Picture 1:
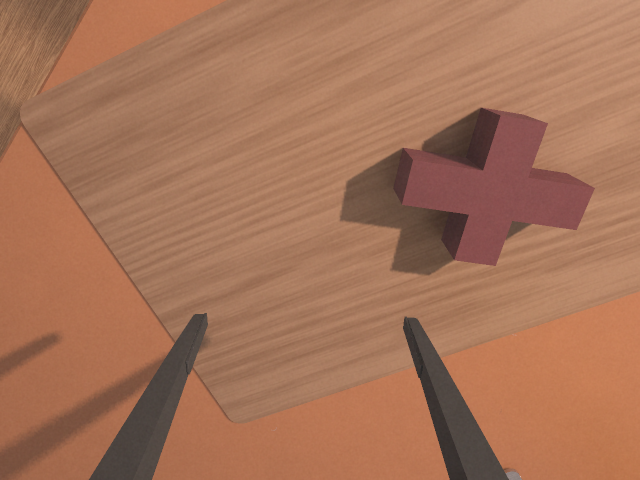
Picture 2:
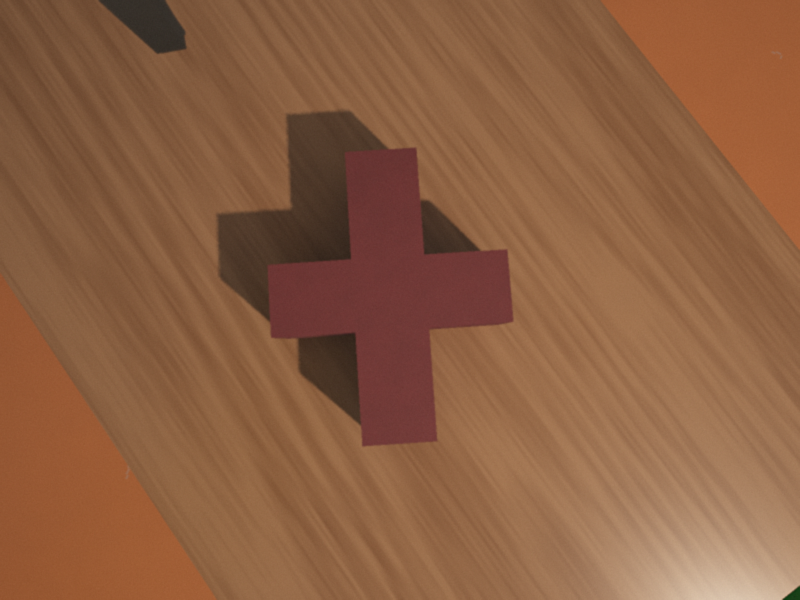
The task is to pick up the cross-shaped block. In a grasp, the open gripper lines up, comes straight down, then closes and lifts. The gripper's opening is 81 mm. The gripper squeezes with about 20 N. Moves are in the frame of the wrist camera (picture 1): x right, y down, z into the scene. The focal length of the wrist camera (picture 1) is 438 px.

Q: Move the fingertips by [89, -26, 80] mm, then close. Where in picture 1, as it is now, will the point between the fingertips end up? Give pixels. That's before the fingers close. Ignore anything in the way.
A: [458, 251]

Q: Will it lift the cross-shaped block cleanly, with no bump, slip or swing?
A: No

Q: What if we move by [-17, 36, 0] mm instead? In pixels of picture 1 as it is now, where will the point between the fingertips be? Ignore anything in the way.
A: [264, 407]

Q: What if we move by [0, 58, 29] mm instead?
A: [308, 429]

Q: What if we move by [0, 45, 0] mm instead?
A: [306, 428]

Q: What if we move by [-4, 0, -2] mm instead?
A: [295, 321]

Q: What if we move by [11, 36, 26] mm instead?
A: [330, 387]

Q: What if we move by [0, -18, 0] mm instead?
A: [306, 277]

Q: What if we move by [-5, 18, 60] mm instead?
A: [300, 332]

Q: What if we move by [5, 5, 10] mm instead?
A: [319, 327]
